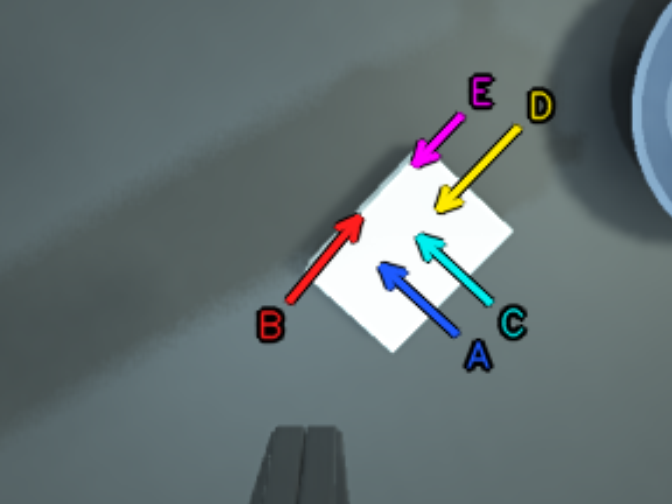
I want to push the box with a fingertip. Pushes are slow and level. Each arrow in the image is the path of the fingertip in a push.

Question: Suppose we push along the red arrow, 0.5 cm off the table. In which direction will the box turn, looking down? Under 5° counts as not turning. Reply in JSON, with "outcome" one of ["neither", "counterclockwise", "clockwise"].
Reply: {"outcome": "clockwise"}

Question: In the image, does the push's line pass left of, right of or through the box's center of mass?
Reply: Left of it

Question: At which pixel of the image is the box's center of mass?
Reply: (405, 246)

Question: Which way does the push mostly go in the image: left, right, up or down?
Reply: up

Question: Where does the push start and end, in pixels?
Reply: From (290, 300) to (357, 218)
